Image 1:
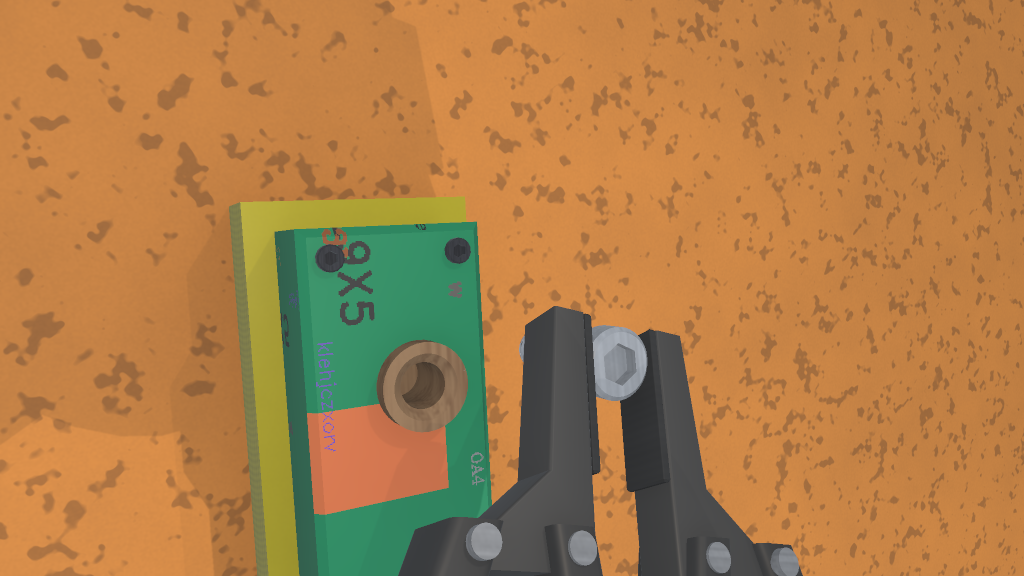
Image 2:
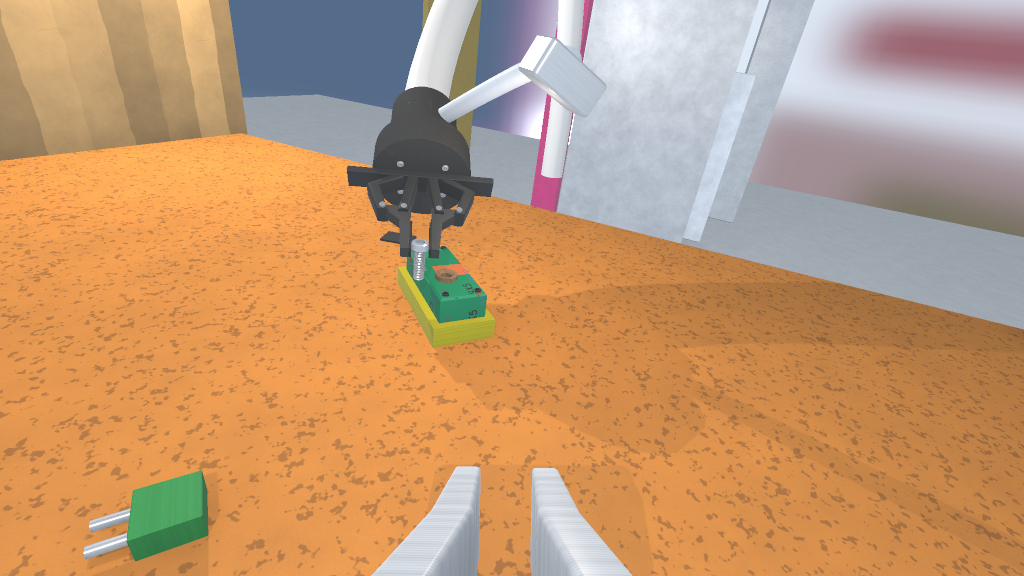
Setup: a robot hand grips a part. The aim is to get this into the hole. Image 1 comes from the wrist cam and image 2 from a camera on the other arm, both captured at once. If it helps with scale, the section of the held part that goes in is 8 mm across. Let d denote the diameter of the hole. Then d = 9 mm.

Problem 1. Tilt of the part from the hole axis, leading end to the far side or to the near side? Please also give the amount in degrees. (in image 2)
1° to the far side

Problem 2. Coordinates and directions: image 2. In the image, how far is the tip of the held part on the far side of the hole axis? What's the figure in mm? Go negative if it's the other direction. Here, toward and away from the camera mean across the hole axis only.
-11.9
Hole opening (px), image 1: (426, 387)
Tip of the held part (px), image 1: (535, 348)
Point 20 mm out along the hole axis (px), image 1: (471, 406)
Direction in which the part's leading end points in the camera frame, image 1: [-0.46, -0.02, 0.89]
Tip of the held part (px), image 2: (418, 277)
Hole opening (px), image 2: (446, 273)
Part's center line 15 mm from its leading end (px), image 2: (419, 259)
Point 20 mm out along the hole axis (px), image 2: (447, 249)
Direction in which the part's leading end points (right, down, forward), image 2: [-0.14, 0.87, 0.48]
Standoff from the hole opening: 1.2 mm
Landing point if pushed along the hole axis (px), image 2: (418, 279)
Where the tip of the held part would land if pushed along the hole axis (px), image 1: (532, 347)

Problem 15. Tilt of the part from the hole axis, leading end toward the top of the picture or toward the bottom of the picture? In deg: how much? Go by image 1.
1° down

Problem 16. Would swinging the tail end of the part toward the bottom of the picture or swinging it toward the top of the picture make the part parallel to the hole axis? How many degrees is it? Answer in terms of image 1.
1° down
